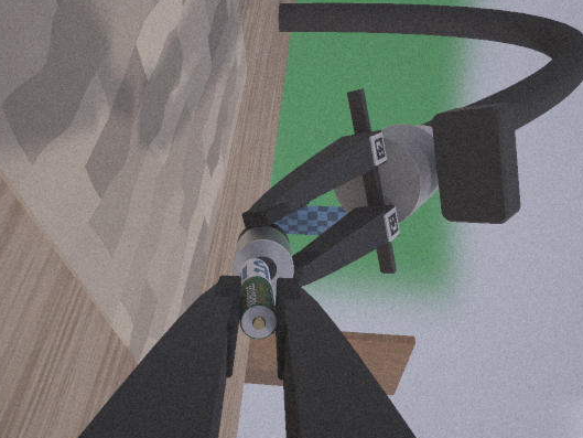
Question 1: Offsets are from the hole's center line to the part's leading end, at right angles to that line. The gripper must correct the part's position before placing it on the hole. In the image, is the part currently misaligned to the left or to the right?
To the left
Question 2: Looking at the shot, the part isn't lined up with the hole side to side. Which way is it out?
Left
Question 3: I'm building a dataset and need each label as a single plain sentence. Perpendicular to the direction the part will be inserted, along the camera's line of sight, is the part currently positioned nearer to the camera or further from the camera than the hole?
It is positioned nearer to the camera.
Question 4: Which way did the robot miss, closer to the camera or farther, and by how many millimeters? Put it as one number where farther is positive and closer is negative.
-3.0 mm
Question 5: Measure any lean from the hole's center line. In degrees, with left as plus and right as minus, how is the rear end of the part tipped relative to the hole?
-2.9°
